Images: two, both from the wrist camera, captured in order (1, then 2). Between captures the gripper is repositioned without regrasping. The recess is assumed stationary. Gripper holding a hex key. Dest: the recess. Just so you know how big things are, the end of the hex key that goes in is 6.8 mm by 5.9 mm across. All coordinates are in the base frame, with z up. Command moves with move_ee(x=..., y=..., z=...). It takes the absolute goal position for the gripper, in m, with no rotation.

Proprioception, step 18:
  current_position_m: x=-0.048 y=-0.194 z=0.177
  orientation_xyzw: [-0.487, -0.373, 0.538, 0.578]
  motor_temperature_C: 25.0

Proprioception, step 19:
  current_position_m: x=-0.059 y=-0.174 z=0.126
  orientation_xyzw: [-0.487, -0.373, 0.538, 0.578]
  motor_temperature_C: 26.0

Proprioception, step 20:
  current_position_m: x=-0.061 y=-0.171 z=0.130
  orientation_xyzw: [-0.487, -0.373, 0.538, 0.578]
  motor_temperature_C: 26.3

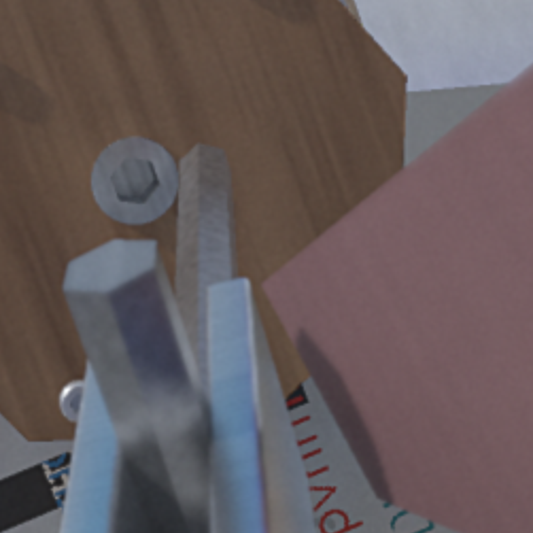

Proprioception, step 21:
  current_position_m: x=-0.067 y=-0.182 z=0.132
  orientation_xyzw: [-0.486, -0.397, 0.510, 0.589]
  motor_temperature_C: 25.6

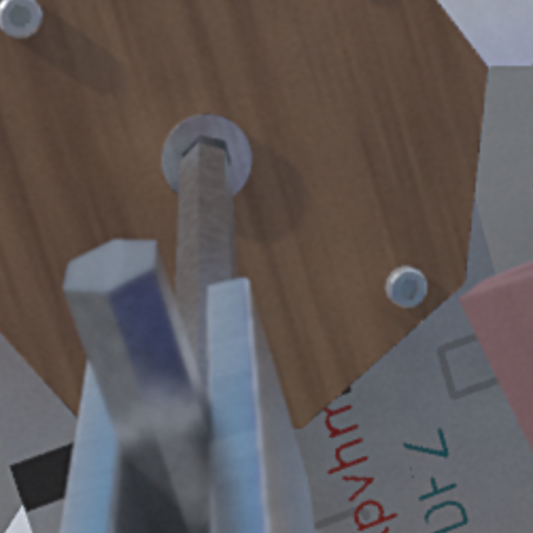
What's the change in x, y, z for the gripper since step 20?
x=-0.006 y=-0.011 z=0.002
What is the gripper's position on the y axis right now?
-0.182 m
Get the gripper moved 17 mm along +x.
move_ee(x=-0.050, y=-0.182, z=0.132)
